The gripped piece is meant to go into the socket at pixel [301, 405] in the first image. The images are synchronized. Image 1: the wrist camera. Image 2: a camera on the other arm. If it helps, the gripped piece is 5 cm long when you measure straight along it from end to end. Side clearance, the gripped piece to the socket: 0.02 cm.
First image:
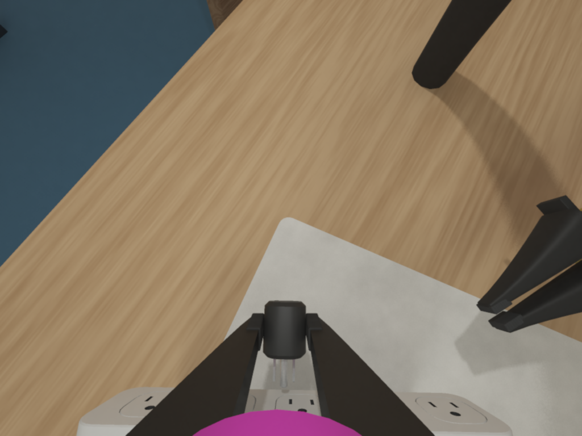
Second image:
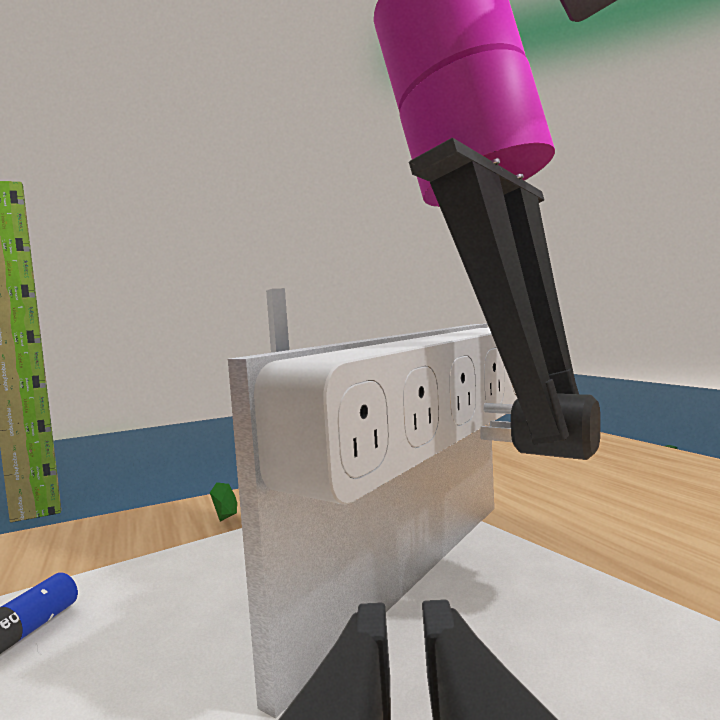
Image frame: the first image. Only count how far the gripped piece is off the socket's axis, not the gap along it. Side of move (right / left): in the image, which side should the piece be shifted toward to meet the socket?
Right
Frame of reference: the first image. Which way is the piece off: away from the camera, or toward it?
away
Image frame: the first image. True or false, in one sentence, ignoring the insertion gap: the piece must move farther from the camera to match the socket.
False, it must not move farther from the camera.
